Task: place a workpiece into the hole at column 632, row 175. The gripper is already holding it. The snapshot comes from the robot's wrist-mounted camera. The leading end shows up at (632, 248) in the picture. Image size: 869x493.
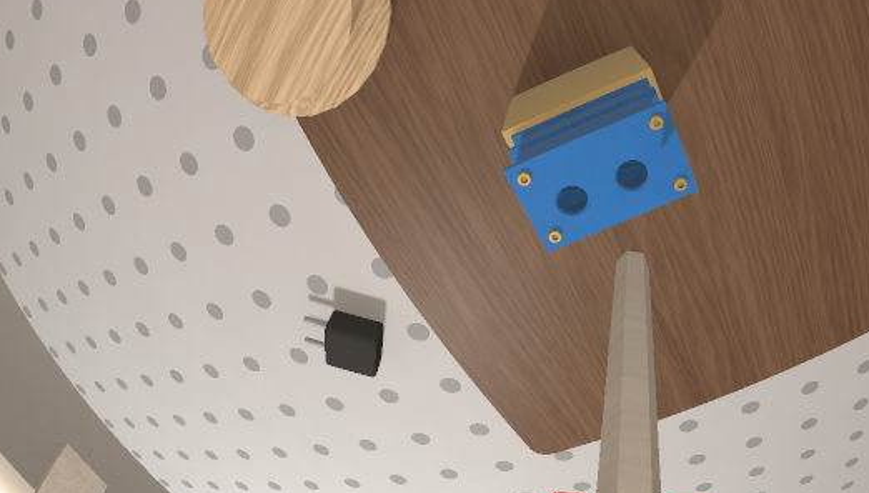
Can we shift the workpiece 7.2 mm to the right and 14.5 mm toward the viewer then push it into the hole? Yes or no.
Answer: No. Swing the workpiece's rear end 5° to the right and 12° away from the viewer, pivoting on its leading end. Then make that move, and push it straight in.

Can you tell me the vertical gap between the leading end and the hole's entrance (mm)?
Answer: 23.1

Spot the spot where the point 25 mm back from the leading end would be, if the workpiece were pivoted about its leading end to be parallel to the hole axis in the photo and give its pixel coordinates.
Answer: (645, 293)

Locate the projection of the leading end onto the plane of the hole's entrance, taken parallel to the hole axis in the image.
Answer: (623, 215)

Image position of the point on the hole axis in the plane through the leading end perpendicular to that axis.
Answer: (642, 204)
